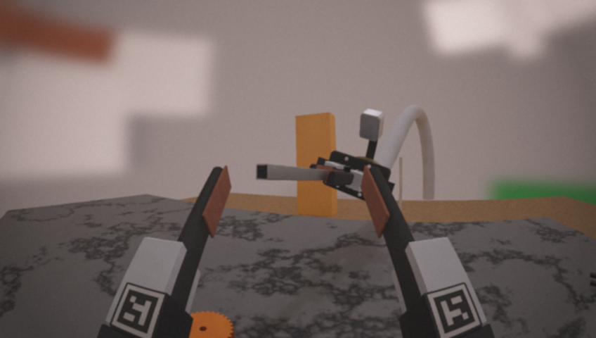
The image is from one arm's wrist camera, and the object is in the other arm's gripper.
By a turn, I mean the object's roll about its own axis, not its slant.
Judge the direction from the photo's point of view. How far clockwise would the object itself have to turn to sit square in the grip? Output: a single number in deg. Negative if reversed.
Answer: +19
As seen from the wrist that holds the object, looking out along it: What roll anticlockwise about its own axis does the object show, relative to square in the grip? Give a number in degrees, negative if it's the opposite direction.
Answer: -19
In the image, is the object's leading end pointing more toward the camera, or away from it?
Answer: toward
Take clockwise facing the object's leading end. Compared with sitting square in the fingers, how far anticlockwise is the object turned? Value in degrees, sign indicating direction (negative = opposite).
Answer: +19
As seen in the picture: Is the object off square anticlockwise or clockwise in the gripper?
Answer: anticlockwise
